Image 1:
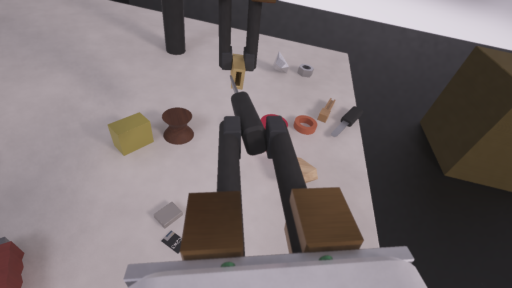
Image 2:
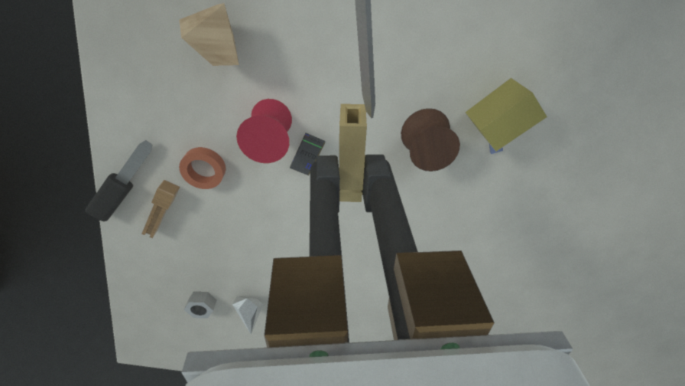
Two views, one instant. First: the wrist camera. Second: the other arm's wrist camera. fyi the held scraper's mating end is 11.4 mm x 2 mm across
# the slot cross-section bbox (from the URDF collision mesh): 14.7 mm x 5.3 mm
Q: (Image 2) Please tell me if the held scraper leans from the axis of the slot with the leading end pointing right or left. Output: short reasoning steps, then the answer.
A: Leading end at [369, 114]
30 mm back along its center line: [365, 47]
If it were straight, that would be at [374, 45]
The difference has a component of 9.1 px left
At about 2.54 px/mm, that's 9.1 / 2.54 = 3.6 mm
Its back end leans asin(3.6 / 30) = 7° that way, so its leading end points right
Final answer: right

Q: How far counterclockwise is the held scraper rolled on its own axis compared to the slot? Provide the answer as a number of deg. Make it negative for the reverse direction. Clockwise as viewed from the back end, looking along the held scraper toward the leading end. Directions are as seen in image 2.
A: 19

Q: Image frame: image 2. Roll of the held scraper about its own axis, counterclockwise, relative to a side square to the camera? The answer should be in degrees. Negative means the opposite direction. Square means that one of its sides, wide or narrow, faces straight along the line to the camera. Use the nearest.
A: 19

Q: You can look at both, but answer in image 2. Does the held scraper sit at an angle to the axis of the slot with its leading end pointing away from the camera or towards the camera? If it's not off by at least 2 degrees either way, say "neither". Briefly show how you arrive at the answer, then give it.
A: If it were straight, the held scraper would be seen about 63° from end-on
It's seen about 59° from end-on
Its back end leans 63 - 59 = 4° towards the camera, so its leading end points away from the camera
Final answer: away

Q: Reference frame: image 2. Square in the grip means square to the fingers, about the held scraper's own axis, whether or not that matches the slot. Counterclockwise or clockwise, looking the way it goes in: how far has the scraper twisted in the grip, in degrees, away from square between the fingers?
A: counterclockwise, 11 degrees

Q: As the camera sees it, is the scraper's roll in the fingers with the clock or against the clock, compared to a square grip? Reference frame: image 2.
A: against the clock

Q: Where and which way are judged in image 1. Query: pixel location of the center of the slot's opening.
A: [238, 79]

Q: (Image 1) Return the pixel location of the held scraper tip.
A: [230, 78]

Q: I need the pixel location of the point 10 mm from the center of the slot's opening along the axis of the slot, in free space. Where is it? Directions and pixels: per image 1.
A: [238, 83]

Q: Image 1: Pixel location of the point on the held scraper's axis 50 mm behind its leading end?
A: [239, 99]

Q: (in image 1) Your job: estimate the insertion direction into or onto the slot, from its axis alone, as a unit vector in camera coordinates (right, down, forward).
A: [-0.09, -0.62, 0.78]

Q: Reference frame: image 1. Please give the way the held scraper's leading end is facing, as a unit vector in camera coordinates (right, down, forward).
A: [-0.22, -0.57, 0.79]

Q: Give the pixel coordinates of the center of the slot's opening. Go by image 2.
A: [353, 114]

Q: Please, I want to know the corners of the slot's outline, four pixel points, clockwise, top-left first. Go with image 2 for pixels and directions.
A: [347, 107], [358, 107], [359, 122], [347, 122]

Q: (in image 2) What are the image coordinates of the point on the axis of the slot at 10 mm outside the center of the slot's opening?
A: [353, 93]

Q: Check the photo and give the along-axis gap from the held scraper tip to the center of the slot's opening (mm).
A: 0.3 mm

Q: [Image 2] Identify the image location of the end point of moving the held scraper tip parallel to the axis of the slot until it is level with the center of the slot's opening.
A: [369, 115]

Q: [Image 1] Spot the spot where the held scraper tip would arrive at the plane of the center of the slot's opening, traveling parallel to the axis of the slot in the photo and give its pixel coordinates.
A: [230, 78]

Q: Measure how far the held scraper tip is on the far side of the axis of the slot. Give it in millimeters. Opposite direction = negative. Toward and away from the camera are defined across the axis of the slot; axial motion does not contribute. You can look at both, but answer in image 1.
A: -1.6

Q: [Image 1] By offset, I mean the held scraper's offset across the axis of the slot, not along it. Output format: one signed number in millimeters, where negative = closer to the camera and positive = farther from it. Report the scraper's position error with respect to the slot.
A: -1.6
